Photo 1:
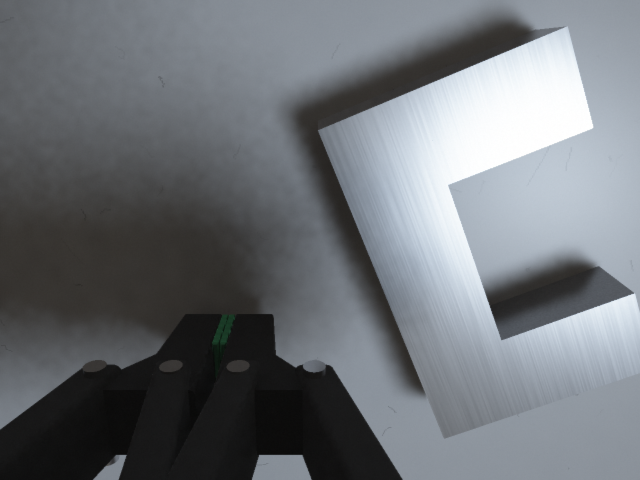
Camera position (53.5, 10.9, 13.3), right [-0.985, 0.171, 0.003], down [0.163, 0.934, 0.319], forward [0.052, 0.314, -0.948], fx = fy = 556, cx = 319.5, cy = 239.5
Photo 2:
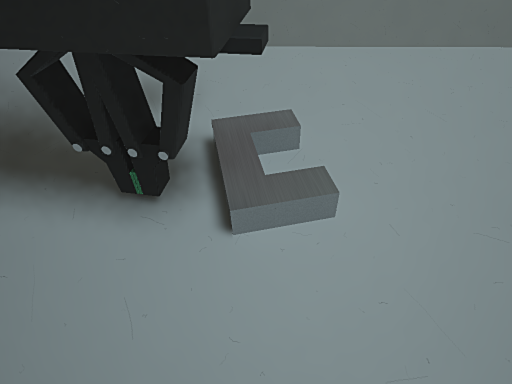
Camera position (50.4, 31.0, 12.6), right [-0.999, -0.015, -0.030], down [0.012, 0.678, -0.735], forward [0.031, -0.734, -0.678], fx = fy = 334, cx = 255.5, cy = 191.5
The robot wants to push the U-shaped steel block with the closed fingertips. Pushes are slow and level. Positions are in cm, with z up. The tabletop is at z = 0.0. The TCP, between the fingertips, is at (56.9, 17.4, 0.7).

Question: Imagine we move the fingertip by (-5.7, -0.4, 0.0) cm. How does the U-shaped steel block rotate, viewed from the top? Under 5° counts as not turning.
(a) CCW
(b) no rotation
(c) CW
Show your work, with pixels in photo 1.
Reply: The push goes from (230, 340) to (450, 290).
In photo 1, it goes mostly right.
The center of mass is at (469, 252).
The push's line passes below the center of mass.
Pushing right, below the center of mass, turns it counterclockwise.
Answer: a

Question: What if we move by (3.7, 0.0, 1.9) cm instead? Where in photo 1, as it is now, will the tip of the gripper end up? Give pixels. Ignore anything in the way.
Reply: (55, 408)

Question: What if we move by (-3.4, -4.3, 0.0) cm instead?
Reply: (336, 153)

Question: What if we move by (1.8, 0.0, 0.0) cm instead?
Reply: (163, 352)
